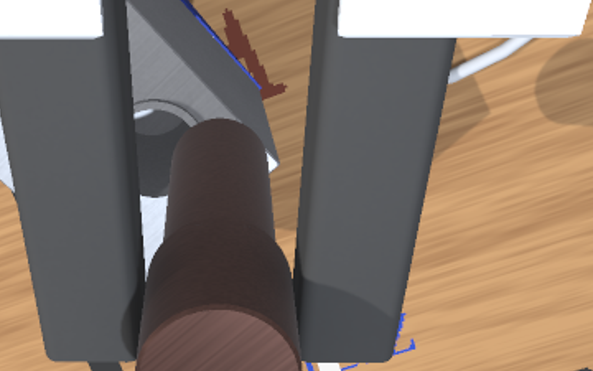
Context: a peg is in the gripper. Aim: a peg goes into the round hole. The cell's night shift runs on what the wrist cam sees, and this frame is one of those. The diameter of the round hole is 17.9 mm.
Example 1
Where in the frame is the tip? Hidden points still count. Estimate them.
(219, 162)
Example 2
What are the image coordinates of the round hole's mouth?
(154, 154)
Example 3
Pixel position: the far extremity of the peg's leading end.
(223, 198)
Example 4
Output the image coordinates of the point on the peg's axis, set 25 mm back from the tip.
(219, 216)
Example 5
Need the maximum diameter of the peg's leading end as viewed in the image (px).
74
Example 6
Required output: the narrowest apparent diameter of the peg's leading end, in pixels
72
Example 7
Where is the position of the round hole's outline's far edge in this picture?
(160, 197)
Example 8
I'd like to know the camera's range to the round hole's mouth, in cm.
22.7 cm
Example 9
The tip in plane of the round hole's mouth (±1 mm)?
no
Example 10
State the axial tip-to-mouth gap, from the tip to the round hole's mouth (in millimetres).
19.2
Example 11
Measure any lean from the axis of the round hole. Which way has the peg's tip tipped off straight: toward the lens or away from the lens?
Away from the lens, by 3°.
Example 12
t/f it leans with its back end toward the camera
true
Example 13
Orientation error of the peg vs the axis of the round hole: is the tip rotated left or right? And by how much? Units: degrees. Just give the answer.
4° right
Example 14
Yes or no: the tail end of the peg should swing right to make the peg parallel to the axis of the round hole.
yes
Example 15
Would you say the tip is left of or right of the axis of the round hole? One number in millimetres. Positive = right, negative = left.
12.1
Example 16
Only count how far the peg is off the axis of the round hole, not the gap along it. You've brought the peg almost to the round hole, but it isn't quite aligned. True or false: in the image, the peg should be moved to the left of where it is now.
True
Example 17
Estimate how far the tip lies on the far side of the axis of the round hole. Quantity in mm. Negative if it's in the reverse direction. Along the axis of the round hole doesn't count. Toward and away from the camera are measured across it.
-4.6
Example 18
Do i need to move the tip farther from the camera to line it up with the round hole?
yes
